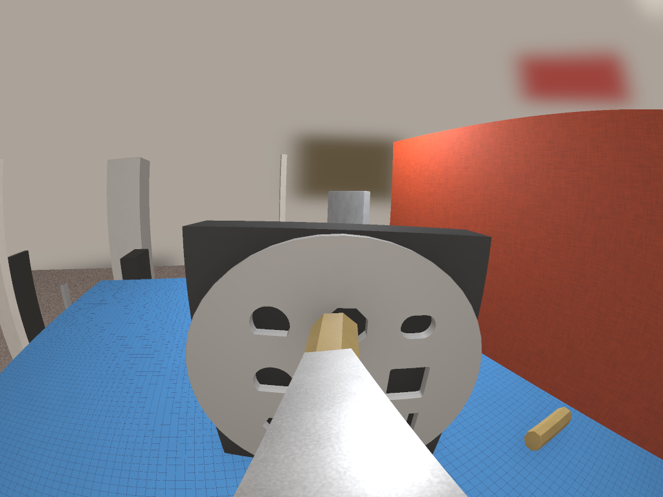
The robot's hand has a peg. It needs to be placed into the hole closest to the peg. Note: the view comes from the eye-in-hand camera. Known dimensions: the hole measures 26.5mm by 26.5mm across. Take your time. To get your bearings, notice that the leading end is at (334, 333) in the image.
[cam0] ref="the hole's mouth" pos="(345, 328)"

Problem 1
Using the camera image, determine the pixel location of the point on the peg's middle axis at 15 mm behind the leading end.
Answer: (333, 346)
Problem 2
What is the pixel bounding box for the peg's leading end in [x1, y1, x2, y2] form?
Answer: [313, 313, 356, 351]
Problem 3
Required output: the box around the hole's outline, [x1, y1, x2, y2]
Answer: [323, 308, 367, 346]
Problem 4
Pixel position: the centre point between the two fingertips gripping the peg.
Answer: (330, 381)
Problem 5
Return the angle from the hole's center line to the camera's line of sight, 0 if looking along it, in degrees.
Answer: 28°
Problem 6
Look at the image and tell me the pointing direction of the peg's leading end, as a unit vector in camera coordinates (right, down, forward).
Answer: [0.06, -0.19, 0.98]
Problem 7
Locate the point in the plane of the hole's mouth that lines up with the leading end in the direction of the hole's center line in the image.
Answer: (334, 328)
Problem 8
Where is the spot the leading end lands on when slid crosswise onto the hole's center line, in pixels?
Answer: (346, 333)
